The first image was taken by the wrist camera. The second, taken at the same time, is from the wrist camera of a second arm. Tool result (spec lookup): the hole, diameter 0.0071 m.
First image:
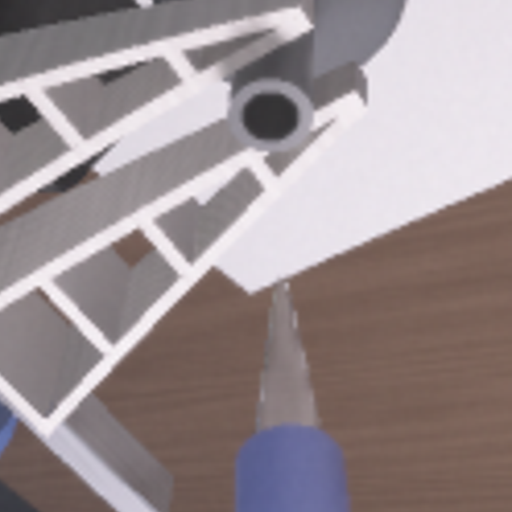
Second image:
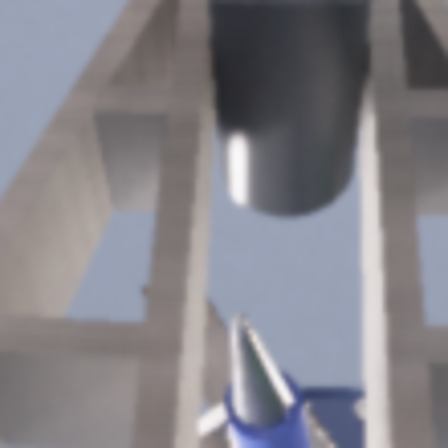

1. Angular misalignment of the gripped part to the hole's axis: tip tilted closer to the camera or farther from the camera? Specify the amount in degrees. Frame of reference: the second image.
5° closer
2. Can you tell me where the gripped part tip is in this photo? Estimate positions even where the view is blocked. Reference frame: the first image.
x=281, y=281
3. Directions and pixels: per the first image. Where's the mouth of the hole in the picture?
x=270, y=116
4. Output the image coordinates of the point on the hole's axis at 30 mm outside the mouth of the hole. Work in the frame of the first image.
x=262, y=263
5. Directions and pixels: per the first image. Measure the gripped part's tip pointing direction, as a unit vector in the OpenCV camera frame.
[-0.03, -0.69, 0.72]
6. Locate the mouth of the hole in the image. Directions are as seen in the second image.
x=287, y=158
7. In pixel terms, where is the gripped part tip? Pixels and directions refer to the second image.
x=239, y=319
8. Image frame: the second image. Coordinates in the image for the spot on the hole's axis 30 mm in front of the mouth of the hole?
x=284, y=324
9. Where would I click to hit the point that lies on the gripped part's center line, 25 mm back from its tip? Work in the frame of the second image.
x=259, y=392
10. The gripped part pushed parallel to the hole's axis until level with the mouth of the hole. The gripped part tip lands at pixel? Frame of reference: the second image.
x=230, y=162
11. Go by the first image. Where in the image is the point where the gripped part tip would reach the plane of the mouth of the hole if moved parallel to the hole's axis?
x=286, y=143
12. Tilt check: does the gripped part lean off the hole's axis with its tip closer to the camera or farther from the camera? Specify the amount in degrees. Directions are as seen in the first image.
6° farther
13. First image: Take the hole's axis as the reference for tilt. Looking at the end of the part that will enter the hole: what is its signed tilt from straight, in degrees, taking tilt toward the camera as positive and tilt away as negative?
-6°
